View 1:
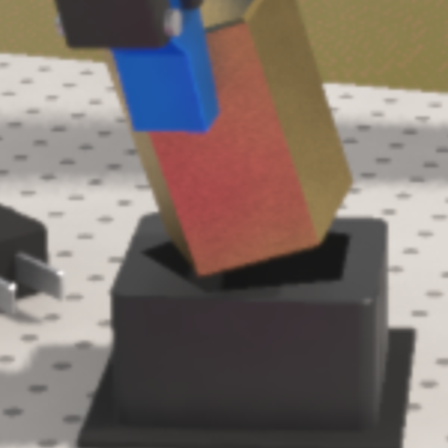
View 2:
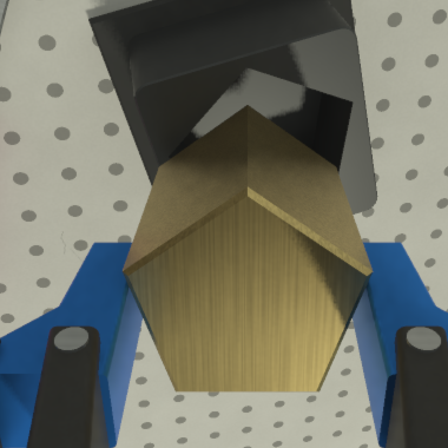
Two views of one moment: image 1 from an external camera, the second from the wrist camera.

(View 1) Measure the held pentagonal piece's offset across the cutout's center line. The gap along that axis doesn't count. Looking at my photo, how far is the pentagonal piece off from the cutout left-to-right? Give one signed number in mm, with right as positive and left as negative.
+1.6 mm
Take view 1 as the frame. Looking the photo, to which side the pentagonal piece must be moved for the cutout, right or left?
Left
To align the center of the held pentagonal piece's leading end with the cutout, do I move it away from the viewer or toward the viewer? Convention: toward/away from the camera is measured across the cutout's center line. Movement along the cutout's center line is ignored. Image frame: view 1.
Away
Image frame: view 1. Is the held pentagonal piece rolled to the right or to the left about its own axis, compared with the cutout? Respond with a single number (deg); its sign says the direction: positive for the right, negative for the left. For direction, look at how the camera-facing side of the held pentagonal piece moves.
-14
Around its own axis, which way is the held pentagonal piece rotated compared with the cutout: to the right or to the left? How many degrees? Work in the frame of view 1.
14° left
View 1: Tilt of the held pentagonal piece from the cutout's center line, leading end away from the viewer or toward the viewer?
Away
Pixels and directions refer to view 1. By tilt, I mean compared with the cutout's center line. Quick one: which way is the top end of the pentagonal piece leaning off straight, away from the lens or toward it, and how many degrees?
Toward the lens, 6°
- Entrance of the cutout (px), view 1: (253, 254)
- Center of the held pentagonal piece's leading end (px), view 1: (261, 225)
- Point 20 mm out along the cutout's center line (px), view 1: (252, 159)
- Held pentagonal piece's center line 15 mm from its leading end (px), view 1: (238, 159)
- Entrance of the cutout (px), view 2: (267, 154)
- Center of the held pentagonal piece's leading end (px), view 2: (247, 192)
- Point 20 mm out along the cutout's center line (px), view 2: (288, 204)
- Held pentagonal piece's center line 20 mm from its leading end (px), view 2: (247, 230)
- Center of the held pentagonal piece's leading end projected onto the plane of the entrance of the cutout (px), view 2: (240, 170)
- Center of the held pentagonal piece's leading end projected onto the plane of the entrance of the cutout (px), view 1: (261, 267)
